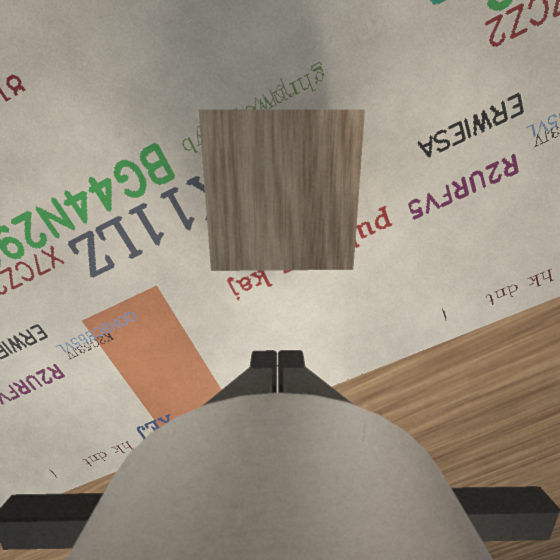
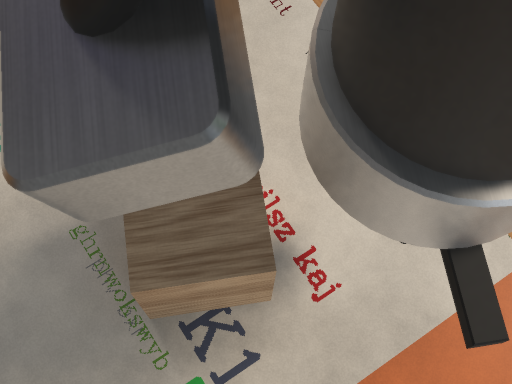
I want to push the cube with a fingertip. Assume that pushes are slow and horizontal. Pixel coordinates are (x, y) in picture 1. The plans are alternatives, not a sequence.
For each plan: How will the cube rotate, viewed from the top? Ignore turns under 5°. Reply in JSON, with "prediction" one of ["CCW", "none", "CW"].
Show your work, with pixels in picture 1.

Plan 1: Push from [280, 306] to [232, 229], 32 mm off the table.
Center of mass: [281, 195]
Looking along the push, its line passes 22 mm left of the center of mass.
Pushing on the left turns it clockwise.
Answer: {"prediction": "CW"}

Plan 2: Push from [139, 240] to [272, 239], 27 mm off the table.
Center of mass: [281, 195]
Looking along the push, its line passes 17 mm right of the center of mass.
Pushing on the right turns it counterclockwise.
Answer: {"prediction": "CCW"}
